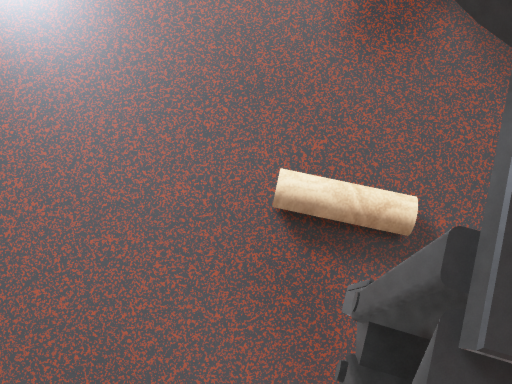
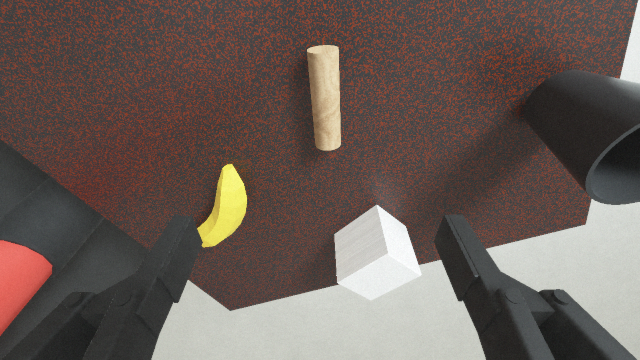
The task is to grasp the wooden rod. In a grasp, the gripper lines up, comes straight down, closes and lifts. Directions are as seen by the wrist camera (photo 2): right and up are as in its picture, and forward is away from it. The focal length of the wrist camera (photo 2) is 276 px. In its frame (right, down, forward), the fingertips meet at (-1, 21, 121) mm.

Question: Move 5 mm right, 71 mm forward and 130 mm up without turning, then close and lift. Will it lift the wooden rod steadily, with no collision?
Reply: No
